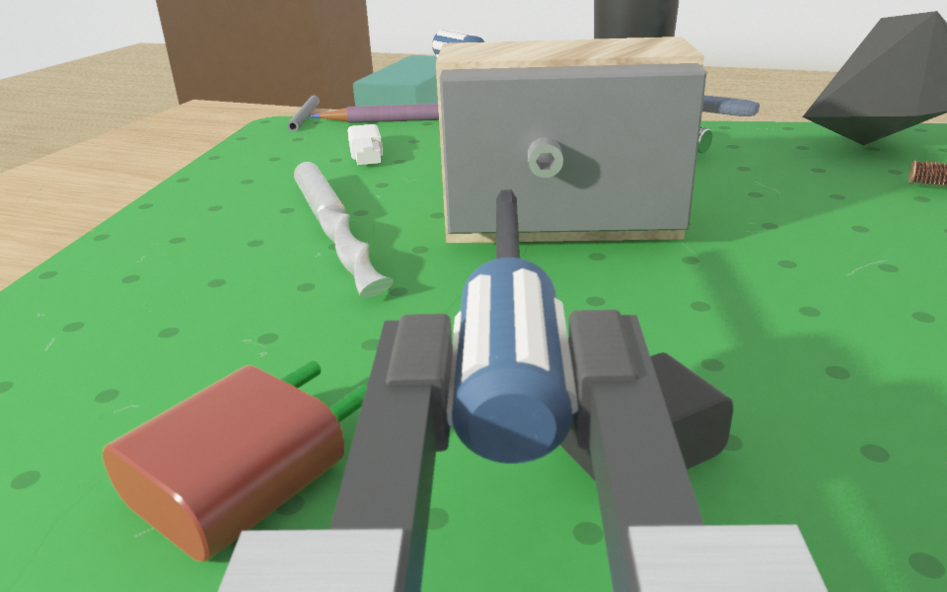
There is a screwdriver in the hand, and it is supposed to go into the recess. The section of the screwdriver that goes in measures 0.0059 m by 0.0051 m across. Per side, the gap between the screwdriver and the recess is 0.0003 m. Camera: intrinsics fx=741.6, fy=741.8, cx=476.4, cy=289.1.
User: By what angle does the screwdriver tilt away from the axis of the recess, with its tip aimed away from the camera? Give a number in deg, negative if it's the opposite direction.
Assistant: 0
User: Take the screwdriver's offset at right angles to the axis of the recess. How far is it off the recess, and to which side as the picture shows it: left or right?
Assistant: 13 mm to the left
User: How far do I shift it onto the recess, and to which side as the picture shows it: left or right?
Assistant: 13 mm to the right
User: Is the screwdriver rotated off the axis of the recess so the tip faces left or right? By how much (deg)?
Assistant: 0°
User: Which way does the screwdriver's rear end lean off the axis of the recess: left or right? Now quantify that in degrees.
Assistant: 0°
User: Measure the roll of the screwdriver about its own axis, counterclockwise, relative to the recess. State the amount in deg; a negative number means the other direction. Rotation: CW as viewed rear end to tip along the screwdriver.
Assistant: 1
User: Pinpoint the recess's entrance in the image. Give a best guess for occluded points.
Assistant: (545, 161)
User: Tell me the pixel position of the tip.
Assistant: (506, 197)
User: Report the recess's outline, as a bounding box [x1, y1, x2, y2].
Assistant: [536, 152, 555, 169]
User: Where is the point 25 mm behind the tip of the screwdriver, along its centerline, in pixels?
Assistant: (507, 232)
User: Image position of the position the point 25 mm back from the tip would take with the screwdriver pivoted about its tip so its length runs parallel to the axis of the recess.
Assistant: (506, 232)
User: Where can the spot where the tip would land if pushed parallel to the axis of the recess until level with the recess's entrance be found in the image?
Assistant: (506, 162)
